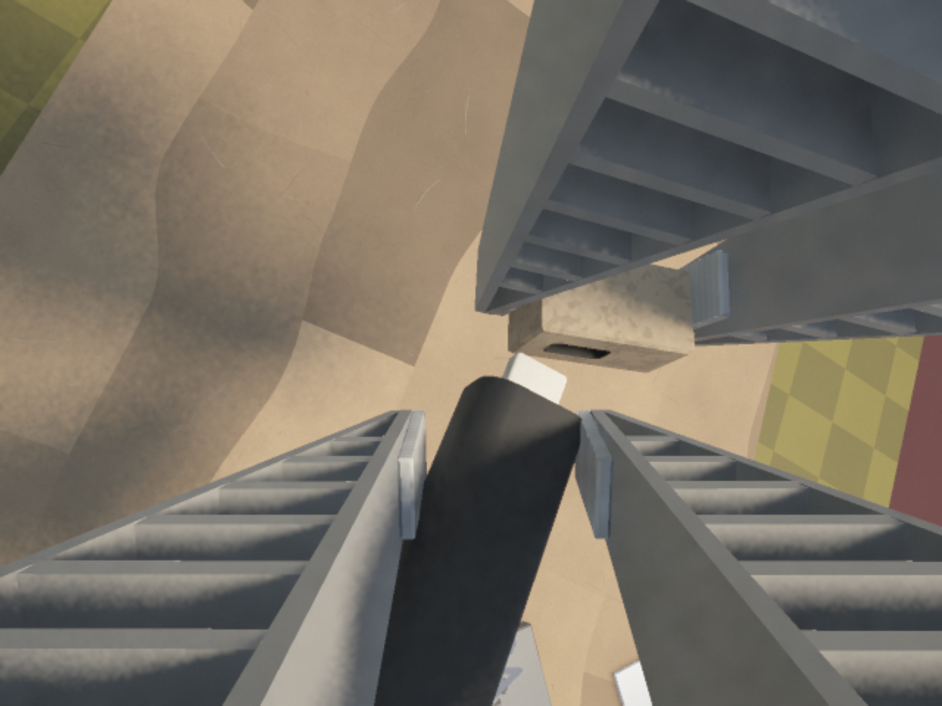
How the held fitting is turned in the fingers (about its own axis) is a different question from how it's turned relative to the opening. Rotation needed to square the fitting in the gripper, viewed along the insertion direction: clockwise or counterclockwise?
Counterclockwise
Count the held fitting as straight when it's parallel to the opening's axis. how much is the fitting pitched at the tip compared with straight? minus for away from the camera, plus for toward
-9°
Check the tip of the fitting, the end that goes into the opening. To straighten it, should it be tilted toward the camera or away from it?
Toward the camera
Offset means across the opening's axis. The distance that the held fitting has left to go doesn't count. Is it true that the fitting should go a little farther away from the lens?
Yes
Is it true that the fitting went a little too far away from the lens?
No
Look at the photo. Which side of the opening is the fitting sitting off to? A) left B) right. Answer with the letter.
A
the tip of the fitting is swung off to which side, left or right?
right
